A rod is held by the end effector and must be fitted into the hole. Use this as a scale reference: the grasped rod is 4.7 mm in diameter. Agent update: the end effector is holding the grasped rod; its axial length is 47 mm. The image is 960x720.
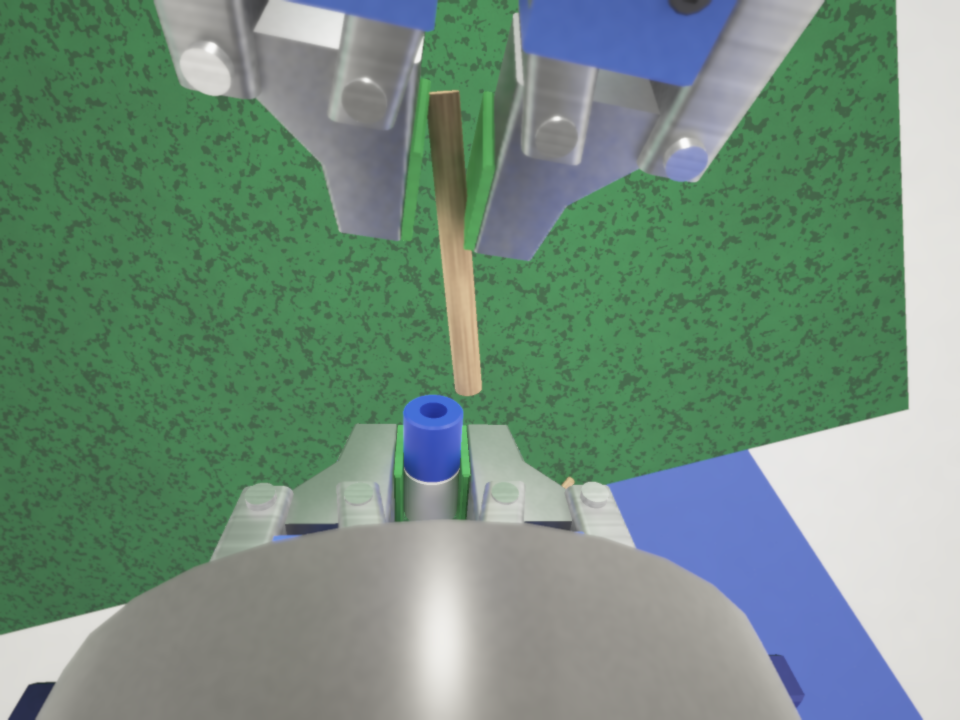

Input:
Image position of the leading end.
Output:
(468, 388)
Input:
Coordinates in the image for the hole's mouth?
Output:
(433, 410)
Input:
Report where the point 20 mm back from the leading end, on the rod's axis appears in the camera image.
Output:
(459, 282)
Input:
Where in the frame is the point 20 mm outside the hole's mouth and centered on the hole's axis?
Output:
(436, 306)
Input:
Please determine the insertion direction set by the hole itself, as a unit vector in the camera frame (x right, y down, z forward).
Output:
[-0.07, 0.87, 0.49]
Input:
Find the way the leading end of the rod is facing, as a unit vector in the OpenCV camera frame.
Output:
[0.07, 0.87, 0.49]
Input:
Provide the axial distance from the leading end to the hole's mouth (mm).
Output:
3.9
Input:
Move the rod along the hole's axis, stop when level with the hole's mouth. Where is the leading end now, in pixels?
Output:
(467, 406)
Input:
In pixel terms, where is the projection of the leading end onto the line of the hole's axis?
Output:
(434, 391)
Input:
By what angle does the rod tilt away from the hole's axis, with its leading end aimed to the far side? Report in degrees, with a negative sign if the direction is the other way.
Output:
0
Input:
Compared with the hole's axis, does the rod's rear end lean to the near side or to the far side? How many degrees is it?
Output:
0°
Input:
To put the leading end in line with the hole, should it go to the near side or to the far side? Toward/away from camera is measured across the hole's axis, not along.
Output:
Near side
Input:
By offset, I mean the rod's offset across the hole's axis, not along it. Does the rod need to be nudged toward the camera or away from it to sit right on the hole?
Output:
Toward it
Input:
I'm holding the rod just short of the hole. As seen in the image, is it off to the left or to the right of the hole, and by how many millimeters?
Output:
To the right, 6.0 mm
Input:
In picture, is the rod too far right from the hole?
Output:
Yes
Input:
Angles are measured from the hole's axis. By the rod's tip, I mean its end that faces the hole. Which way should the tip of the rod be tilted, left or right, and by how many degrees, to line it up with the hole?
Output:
Left, 8 degrees
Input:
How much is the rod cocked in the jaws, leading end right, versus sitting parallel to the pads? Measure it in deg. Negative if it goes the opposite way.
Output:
14
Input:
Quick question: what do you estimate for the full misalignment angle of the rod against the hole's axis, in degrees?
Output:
8
